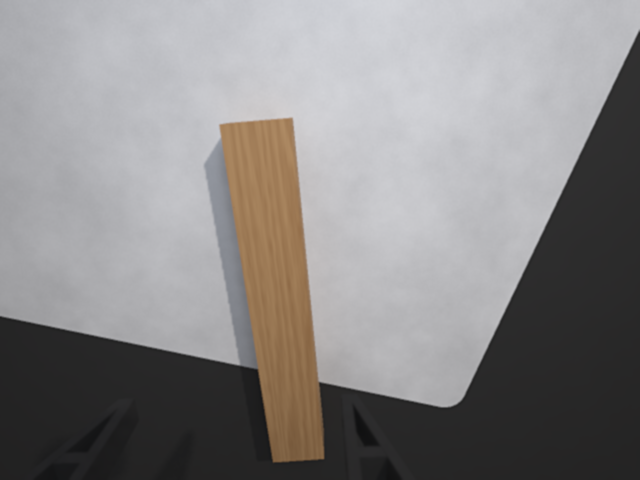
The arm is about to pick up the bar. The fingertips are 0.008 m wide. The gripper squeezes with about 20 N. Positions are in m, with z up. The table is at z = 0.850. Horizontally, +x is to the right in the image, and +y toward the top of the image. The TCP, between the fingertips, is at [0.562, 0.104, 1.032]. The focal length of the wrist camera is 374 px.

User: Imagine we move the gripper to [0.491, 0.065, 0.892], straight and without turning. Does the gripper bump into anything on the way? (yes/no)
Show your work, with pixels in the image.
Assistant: Path of the gripper's tip: [239, 407] to [178, 299]
Height above the table: 0.182 m to 0.042 m
Nothing is in the way.
Answer: no

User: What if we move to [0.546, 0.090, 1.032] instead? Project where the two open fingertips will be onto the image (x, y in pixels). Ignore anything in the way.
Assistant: [90, 444] and [287, 440]

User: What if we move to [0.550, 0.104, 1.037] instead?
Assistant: [87, 422] and [300, 418]

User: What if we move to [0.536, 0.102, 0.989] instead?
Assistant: [120, 334] and [270, 331]

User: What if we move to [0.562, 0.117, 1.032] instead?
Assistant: [130, 371] and [343, 367]

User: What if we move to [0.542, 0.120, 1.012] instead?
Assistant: [96, 327] and [279, 324]

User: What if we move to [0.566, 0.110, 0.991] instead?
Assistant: [191, 319] and [345, 316]

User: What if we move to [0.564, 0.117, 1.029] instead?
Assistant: [139, 366] and [347, 362]

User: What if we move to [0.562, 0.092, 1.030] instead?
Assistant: [146, 433] and [340, 429]
